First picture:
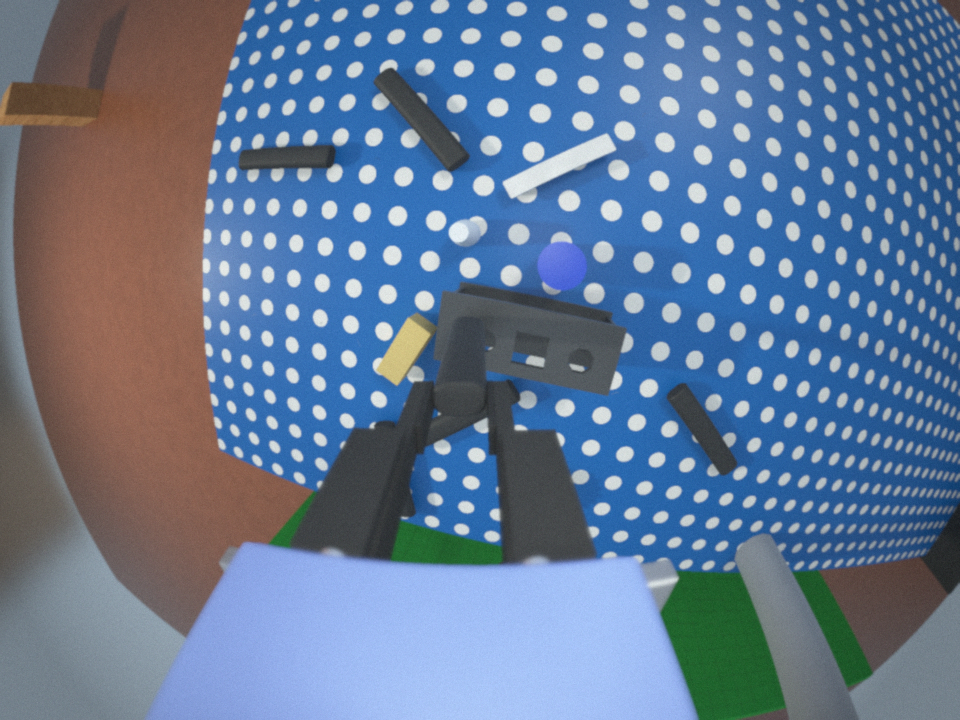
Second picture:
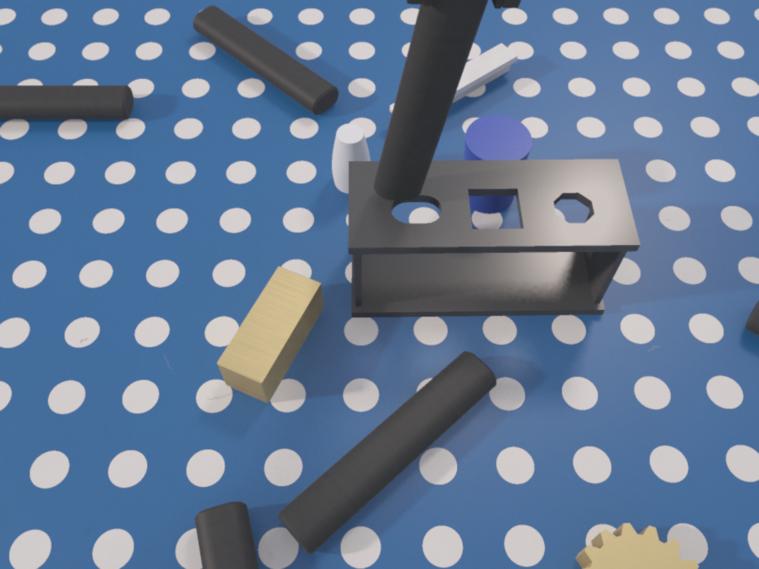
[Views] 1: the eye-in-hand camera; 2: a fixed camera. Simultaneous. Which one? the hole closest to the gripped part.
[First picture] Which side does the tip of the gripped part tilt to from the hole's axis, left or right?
Left
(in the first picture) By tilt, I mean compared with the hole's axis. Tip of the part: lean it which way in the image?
Right
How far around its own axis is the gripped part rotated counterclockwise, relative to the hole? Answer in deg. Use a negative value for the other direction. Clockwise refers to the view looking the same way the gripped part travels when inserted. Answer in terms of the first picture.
9
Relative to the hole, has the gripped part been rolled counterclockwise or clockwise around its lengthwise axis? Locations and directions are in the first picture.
Counterclockwise
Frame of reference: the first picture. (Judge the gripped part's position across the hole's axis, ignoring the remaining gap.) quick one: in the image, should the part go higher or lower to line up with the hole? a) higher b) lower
b
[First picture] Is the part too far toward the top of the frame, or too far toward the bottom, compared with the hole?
Too far toward the top
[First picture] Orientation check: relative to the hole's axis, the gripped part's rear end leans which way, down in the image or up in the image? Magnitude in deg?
Down, 1 deg
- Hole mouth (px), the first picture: (479, 340)
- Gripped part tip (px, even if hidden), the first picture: (467, 327)
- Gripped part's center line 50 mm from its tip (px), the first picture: (465, 350)
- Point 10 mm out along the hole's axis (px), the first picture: (476, 344)
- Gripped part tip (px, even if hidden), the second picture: (397, 188)
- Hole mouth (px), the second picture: (416, 209)
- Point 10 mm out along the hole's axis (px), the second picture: (417, 194)
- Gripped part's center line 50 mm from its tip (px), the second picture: (422, 105)
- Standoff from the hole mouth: 4 mm
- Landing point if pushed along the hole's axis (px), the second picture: (396, 194)
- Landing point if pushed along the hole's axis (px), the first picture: (469, 325)
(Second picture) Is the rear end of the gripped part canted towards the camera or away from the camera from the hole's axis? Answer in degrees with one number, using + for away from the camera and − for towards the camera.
1
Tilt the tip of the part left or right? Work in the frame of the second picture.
Right
